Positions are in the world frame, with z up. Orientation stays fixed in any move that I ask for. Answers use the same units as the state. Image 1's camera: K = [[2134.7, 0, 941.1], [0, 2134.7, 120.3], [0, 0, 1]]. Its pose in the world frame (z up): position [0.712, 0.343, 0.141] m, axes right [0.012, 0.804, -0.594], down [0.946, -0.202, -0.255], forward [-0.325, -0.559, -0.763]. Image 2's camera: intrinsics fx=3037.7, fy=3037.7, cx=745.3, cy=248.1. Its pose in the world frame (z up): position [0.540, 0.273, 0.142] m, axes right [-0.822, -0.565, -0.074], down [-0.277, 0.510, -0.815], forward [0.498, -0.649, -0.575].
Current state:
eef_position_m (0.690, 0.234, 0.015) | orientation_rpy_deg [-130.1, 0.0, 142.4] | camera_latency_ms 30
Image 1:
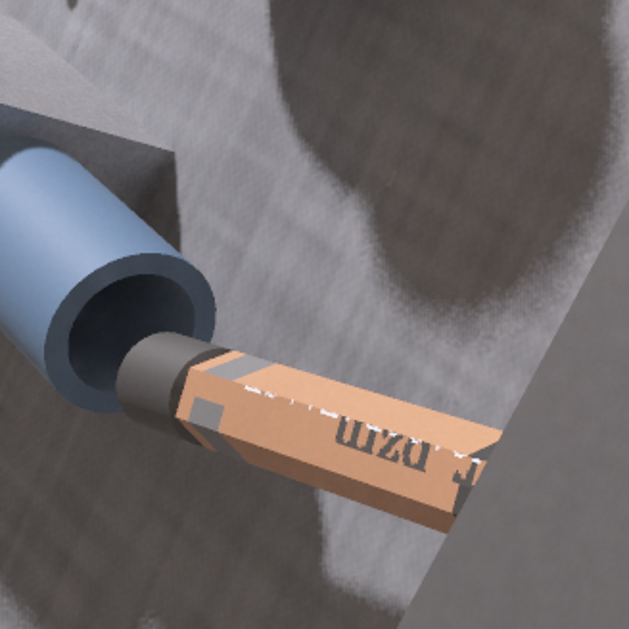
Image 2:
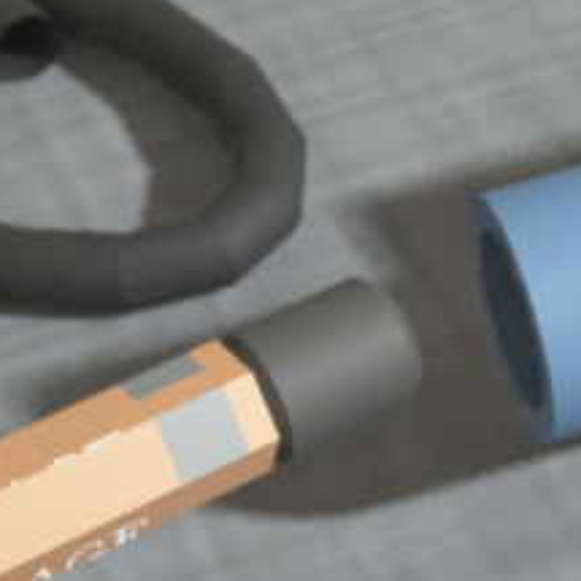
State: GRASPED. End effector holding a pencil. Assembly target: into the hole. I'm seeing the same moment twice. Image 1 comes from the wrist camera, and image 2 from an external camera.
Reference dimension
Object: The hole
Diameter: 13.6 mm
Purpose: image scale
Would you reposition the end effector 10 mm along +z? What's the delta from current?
(0.000, 0.000, 0.010)
